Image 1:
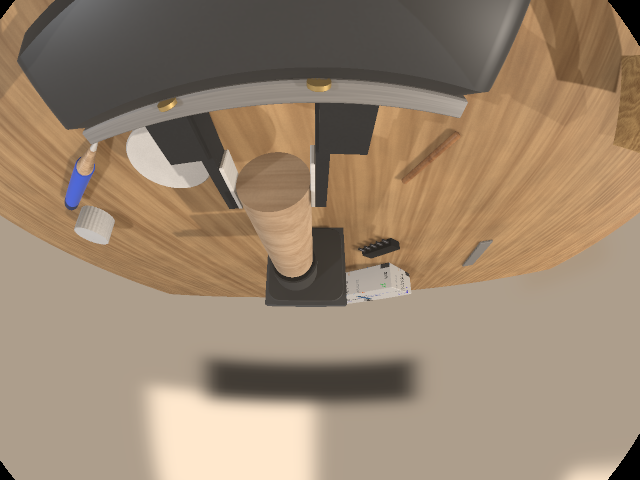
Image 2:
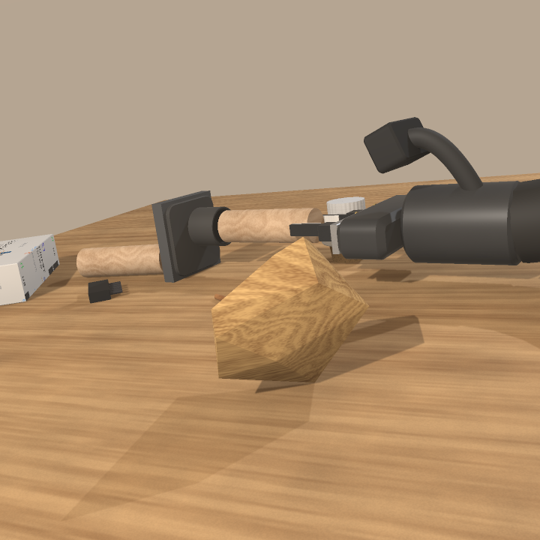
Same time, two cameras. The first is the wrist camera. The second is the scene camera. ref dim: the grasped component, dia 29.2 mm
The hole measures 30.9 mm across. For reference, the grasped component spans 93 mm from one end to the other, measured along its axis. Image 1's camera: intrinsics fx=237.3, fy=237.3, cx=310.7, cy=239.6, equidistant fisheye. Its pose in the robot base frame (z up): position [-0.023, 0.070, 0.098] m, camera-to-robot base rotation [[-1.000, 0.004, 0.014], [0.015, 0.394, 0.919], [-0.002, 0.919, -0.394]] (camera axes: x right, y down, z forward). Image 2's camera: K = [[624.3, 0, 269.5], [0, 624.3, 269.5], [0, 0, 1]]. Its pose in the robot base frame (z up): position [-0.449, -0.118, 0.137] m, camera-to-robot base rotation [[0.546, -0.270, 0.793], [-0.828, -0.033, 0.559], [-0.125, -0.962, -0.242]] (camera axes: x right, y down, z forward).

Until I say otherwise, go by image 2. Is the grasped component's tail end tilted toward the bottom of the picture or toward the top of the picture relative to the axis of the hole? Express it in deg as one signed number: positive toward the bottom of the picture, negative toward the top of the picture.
0
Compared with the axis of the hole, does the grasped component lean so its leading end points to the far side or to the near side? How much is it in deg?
0°
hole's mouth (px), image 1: (293, 259)
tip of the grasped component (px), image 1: (292, 258)
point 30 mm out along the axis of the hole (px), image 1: (289, 244)
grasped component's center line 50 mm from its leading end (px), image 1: (284, 227)
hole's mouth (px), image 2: (224, 226)
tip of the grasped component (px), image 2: (227, 226)
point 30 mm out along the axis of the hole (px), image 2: (251, 226)
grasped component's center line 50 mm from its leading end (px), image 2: (273, 225)
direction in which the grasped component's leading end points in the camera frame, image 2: [-0.83, -0.03, 0.56]
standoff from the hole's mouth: 3.8 mm
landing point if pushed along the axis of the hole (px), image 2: (224, 226)
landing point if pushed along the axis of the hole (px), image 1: (293, 259)
